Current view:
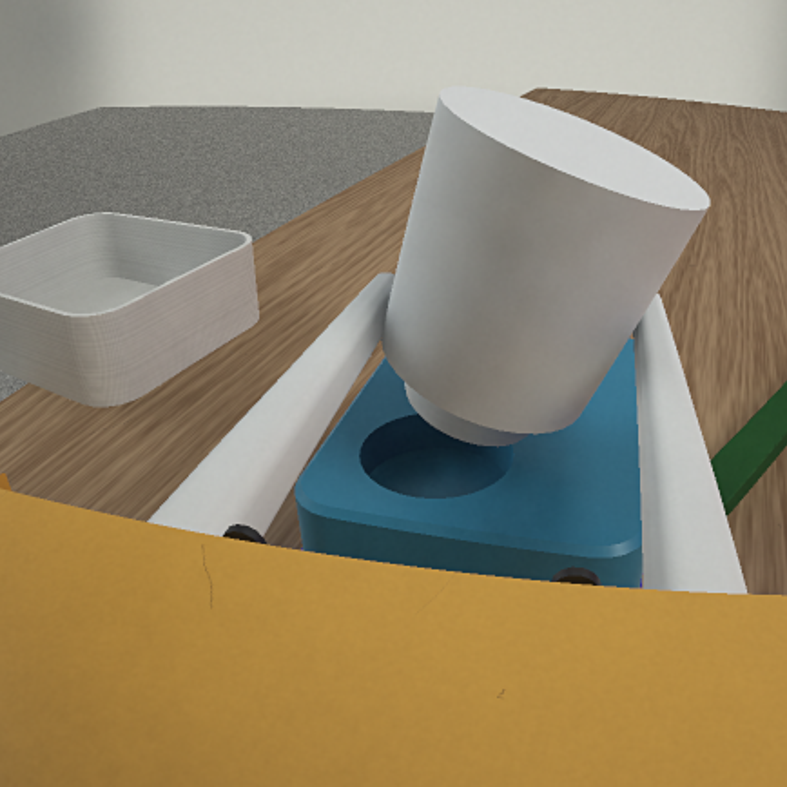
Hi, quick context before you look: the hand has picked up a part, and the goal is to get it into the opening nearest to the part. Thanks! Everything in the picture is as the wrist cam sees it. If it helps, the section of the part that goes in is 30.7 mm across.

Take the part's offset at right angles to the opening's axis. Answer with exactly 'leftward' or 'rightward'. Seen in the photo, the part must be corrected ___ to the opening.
leftward
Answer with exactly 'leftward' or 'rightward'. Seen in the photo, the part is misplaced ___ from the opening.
rightward
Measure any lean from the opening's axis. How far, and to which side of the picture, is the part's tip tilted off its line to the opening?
18.8° to the left
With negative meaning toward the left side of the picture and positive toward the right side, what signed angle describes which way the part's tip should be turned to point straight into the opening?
+18.8°
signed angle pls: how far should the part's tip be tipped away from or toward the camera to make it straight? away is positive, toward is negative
-3.7°
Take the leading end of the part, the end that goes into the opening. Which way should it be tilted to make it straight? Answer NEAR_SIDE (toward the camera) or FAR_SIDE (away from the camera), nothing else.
NEAR_SIDE
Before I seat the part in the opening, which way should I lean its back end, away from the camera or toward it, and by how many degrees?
Away from the camera, by 3.7 degrees.
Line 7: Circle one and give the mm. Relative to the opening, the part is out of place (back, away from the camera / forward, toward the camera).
Back, away from the camera, 2.0 mm
